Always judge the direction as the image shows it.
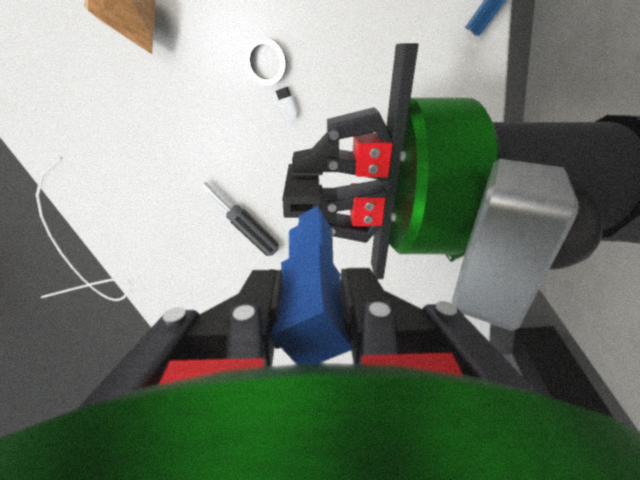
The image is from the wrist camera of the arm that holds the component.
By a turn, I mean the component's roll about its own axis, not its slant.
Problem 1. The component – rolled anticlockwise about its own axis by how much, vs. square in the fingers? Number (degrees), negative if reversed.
+30
